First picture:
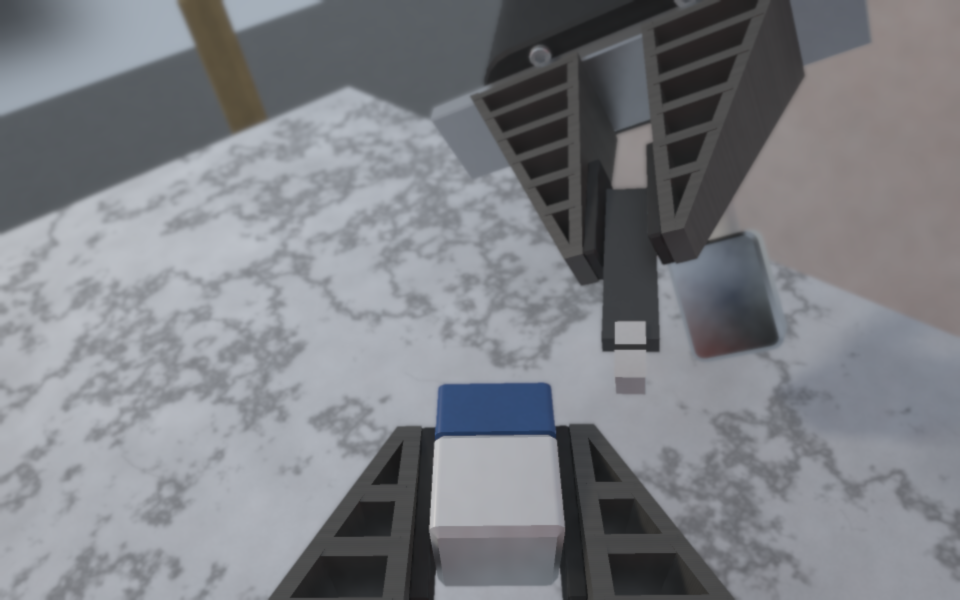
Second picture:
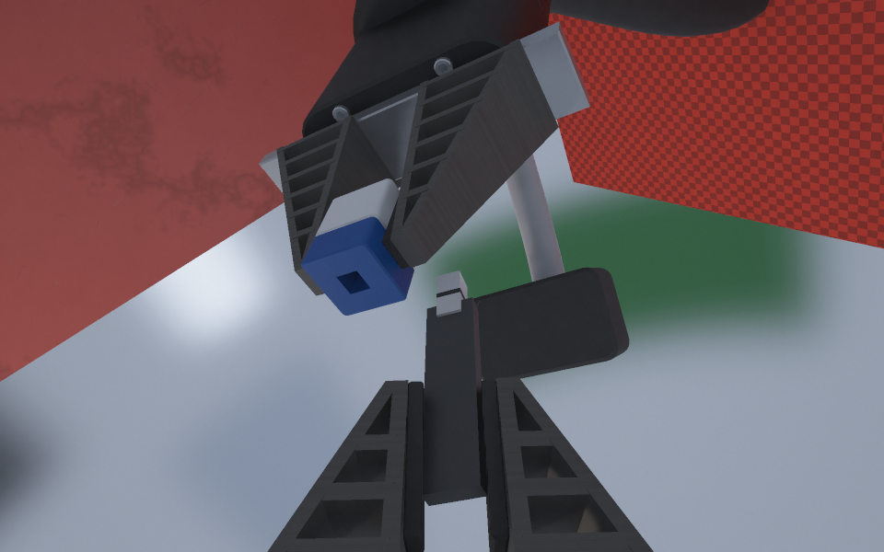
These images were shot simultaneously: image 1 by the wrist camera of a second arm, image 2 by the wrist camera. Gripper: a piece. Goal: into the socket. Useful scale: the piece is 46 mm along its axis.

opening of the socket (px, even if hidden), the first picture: [495, 414]
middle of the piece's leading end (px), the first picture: [630, 386]
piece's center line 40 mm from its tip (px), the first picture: [630, 214]
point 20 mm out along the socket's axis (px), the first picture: [493, 323]
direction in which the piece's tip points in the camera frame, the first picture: [-0.15, 0.74, -0.65]
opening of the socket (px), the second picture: [353, 282]
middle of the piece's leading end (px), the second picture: [452, 280]
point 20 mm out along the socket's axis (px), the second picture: [324, 355]
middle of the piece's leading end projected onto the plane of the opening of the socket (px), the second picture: [452, 279]
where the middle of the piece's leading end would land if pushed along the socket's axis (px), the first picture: [631, 388]
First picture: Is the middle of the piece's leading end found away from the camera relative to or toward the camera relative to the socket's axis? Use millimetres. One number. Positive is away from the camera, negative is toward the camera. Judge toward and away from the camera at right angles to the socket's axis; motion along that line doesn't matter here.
-3.7
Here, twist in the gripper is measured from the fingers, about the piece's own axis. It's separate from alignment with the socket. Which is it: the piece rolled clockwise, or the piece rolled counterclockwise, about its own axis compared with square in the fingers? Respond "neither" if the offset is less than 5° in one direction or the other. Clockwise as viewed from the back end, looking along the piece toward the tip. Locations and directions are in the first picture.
counterclockwise
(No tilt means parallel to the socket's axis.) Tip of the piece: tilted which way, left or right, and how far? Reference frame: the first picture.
9° to the left
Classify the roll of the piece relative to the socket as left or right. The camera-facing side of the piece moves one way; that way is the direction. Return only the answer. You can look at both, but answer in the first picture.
left
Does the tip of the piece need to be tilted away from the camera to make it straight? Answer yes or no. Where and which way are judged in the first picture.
no
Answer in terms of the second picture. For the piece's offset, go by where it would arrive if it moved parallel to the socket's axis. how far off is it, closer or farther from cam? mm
closer, 9.8 mm
